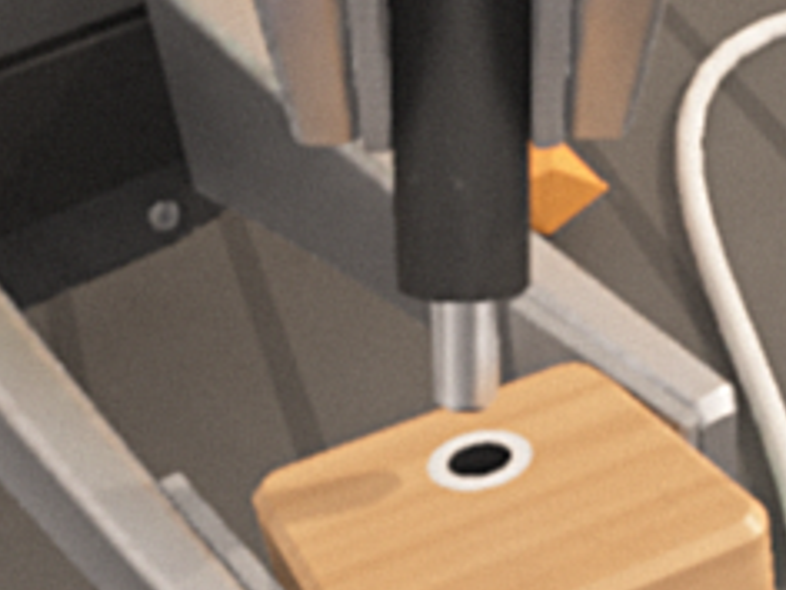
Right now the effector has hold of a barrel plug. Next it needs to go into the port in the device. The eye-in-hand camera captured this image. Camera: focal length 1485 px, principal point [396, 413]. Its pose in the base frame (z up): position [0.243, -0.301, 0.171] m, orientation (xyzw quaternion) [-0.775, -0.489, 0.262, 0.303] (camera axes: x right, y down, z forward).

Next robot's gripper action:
Swing the barrel plug's tail end 10° to the left and 8° toward the viewer, pivoting on its tip. Then slide it straight in.
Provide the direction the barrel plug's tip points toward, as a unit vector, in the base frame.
[0.31, -0.21, -0.93]
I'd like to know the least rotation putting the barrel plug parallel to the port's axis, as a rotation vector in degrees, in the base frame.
[12, 5, 3]
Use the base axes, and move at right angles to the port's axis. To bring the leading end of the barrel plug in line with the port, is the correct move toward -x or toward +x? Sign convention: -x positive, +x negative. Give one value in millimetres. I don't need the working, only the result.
-0.1
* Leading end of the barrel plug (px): [465, 405]
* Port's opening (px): [479, 459]
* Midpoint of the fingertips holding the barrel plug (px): [460, 83]
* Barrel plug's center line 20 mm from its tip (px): [462, 177]
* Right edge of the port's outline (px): [513, 453]
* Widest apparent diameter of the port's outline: 69 px
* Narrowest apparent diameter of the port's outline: 36 px
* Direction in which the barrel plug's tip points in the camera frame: [0.03, 0.93, 0.37]
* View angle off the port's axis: 58°
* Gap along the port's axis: 5.7 mm
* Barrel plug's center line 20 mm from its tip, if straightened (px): [422, 193]
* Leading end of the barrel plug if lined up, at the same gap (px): [468, 405]
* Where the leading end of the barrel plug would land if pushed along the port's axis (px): [476, 460]
